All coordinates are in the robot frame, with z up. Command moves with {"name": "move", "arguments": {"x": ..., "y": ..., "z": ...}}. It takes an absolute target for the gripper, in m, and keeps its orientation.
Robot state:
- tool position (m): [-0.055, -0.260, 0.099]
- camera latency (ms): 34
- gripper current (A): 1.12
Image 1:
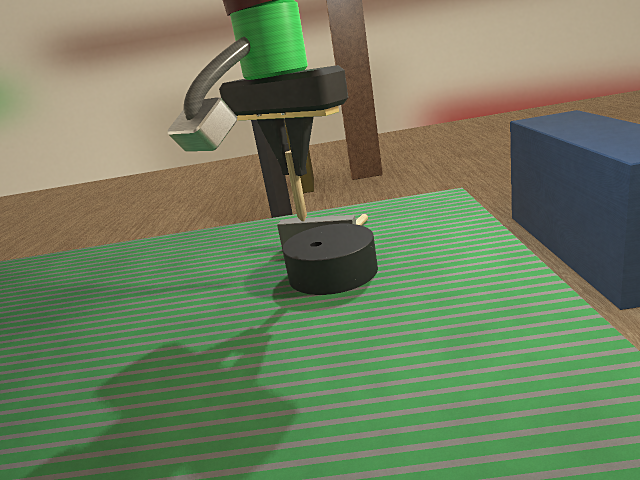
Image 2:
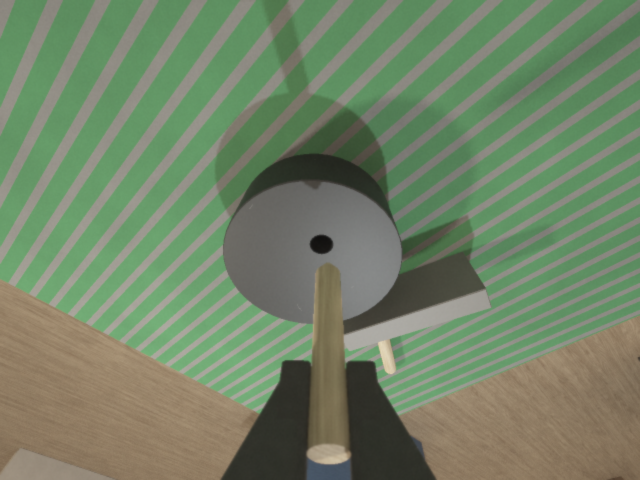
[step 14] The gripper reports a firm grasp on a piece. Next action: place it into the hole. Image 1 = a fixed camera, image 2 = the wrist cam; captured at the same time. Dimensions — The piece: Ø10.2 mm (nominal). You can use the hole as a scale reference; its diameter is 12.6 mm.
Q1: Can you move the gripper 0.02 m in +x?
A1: {"name": "move", "arguments": {"x": -0.035, "y": -0.260, "z": 0.099}}

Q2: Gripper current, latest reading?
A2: 1.12 A
